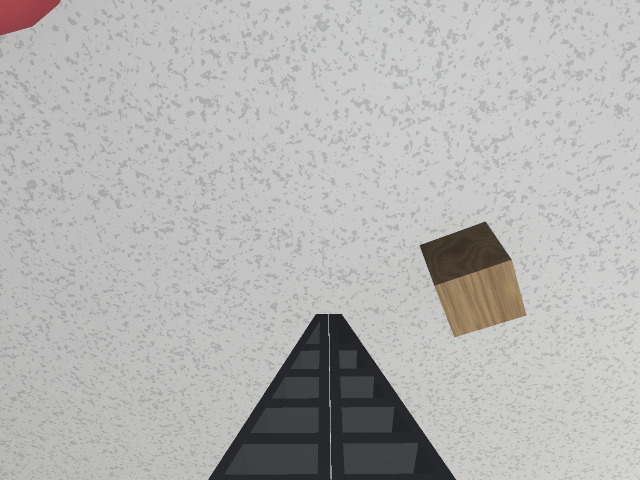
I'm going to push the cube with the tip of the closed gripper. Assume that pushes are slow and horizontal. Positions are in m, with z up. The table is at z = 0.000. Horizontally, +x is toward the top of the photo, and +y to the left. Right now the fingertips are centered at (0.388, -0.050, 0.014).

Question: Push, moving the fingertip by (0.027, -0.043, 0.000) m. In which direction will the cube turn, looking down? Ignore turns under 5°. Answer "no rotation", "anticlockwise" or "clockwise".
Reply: clockwise

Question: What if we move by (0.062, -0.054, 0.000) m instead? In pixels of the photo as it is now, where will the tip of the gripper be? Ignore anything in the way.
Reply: (514, 171)
